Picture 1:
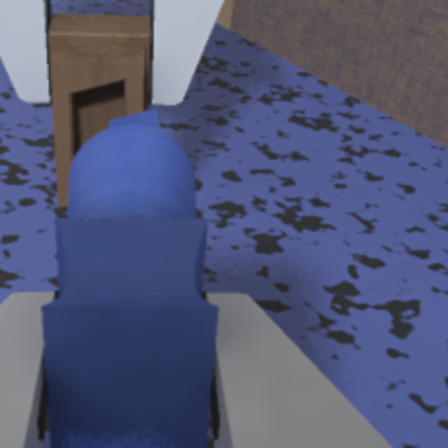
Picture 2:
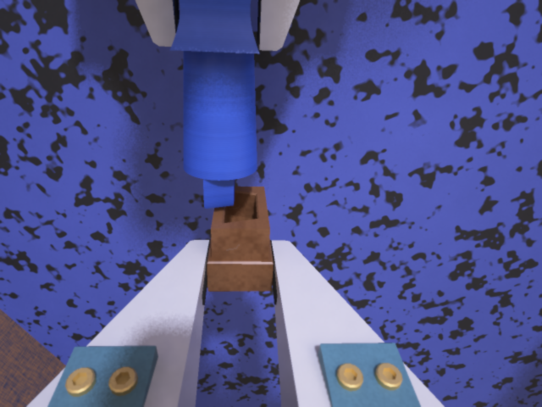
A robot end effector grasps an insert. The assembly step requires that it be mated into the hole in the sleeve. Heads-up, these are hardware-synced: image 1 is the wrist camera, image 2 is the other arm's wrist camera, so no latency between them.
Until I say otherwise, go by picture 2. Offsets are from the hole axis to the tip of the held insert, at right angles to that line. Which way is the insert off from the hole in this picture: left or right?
left

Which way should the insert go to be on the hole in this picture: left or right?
right

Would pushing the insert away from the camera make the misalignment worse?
Yes

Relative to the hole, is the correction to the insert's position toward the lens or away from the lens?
Toward the lens

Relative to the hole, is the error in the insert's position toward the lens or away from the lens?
Away from the lens
